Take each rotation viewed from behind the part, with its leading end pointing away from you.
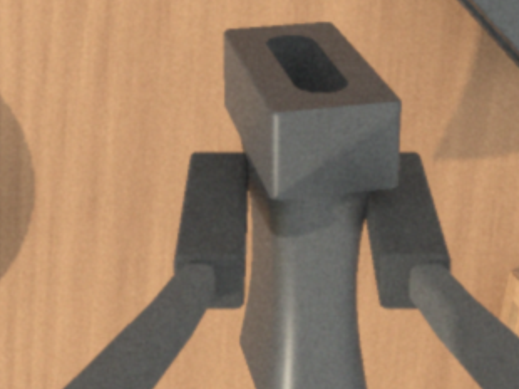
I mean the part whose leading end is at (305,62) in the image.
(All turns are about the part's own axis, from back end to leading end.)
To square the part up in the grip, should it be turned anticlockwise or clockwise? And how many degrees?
anticlockwise, 13 degrees

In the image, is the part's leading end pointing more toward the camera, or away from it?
toward
